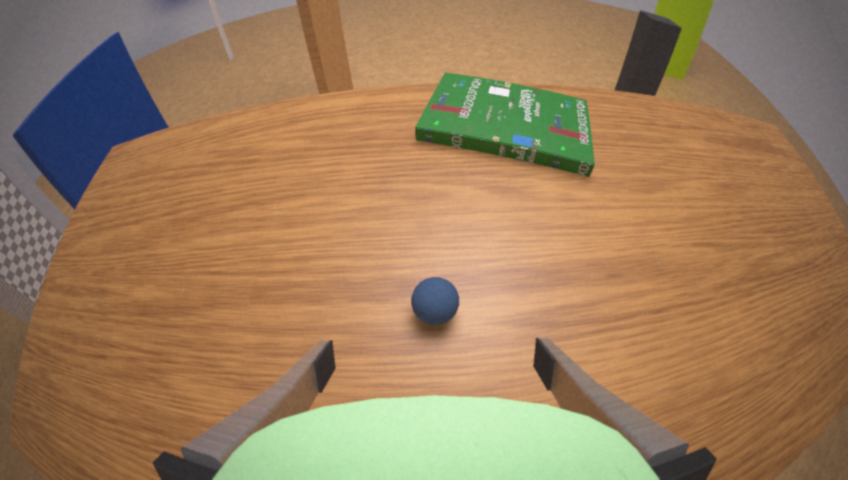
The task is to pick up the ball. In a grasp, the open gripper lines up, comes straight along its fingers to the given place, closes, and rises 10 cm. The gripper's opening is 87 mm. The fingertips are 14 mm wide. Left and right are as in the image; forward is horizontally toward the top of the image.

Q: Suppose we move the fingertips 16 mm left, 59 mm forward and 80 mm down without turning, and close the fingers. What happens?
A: It's held firmly, and lifts cleanly.

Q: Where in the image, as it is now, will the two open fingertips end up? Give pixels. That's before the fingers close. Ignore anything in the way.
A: (352, 302) and (472, 302)

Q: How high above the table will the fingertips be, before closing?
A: 18 mm

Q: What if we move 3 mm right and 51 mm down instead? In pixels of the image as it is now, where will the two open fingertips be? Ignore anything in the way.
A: (364, 376) and (515, 374)

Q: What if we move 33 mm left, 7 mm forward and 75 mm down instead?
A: (318, 369) and (450, 373)

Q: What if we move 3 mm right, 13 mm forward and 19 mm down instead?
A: (352, 339) and (526, 336)

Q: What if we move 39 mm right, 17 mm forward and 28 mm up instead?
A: (421, 293) and (631, 284)
